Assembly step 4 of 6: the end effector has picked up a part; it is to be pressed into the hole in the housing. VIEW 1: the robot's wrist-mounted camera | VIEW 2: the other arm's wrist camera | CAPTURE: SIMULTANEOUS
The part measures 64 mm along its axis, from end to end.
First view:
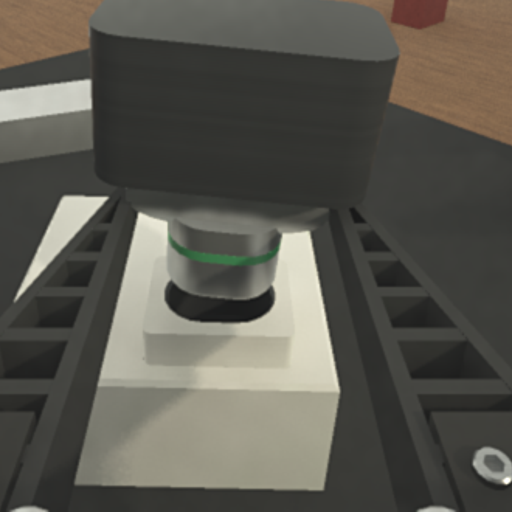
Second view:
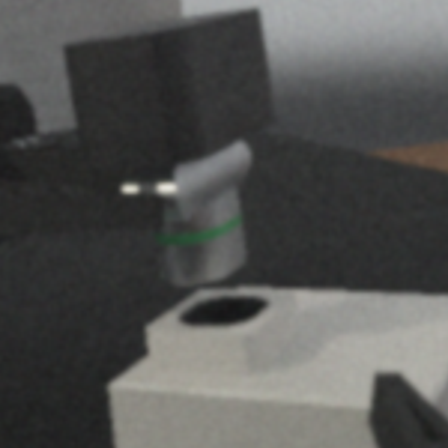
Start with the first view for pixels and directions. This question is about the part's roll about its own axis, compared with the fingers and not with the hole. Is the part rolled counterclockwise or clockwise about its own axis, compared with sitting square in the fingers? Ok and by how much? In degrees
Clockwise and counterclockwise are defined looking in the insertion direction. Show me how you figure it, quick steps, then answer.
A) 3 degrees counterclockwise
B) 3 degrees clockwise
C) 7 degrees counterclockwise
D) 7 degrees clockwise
Across its leading end, its midline runs from (169, 265) to (271, 275)
Square in the fingers, that would run from (169, 267) to (271, 273)
So it's rolled about 3° clockwise
So: B
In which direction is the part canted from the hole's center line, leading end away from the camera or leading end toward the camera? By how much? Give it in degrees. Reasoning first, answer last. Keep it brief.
Leading end at (220, 270)
50 mm back along its center line: (239, 85)
If it were straight, that would be at (227, 79)
The difference has a component of 4.5 px toward the camera
At about 1.83 px/mm, that's 4.5 / 1.83 = 2.5 mm
Its top leans asin(2.5 / 50) = 3° that way, so its leading end points away from the camera
So: away, 3 degrees
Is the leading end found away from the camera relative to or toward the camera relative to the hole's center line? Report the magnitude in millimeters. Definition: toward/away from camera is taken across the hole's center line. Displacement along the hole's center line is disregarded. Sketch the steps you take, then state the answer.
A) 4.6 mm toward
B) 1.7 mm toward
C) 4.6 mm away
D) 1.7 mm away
The first view: leading end at (220, 270), hole at (220, 293)
The second view: leading end at (205, 269), hole at (224, 310)
Let g be the gap along the axis, d the offset away from the first view's camera, and s the offset to the right in the first view
s ≈ 0.0 mm
In the first view it looks 5.3 mm out along the axis: 0.75 g + 0.66 d = 5.3
In the second view it looks 11.2 mm out along the axis: 0.96 g - 0.12 d - 0.26 s = 11.2
Solving: g = 11.1 mm, d = -4.6 mm
So: A
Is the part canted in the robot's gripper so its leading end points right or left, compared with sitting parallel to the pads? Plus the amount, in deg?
left, 5 degrees
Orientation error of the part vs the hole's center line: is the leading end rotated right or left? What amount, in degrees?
left, 3 degrees
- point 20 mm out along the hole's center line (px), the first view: (222, 230)
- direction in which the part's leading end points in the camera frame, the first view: [-0.08, 0.86, 0.50]
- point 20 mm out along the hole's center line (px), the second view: (218, 236)
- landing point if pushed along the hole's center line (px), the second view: (208, 309)
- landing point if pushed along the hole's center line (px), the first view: (219, 305)
